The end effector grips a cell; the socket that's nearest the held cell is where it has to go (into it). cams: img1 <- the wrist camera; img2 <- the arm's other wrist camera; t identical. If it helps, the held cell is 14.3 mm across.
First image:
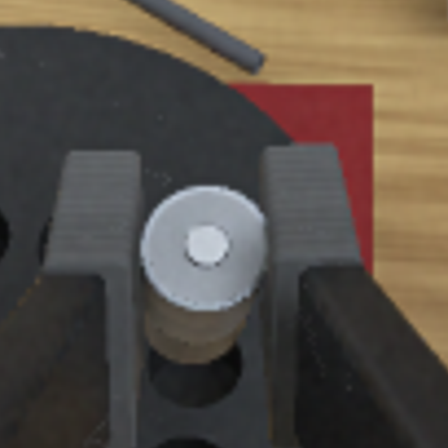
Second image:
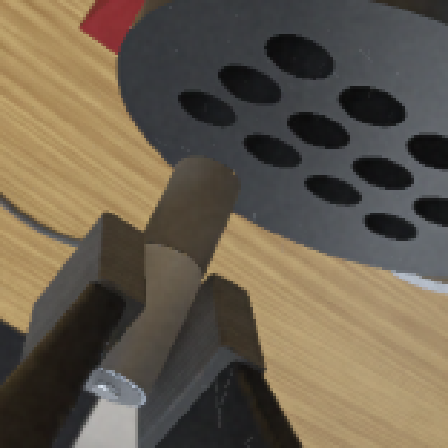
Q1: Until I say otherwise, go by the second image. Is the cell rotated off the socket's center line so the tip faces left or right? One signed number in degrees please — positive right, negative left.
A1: -1

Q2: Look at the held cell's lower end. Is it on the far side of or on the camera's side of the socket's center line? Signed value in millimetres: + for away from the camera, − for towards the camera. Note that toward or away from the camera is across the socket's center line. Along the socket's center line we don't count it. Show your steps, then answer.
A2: The second image: tip at [208, 177], socket at [250, 85]
The first image: tip at [192, 315], socket at [195, 363]
Let g be the gap along the axis, d the offset away from the second image's camera, and s the offset to the right in the second image
s ≈ 0.2 mm
In the second image it looks 20.5 mm out along the axis: 0.87 g + 0.49 d = 20.5
In the first image it looks 7.0 mm out along the axis: 0.3 g + 0.92 d - 0.25 s = 7.0
Solving: g = 23.6 mm, d = 0.0 mm
Answer: 0.0

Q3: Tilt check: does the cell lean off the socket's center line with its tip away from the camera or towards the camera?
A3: Away
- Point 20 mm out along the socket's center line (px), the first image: [194, 323]
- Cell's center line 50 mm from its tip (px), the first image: [206, 247]
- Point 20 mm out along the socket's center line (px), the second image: [214, 163]
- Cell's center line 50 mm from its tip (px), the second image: [107, 387]
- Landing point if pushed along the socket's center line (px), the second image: [250, 85]
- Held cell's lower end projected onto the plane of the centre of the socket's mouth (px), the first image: [194, 364]
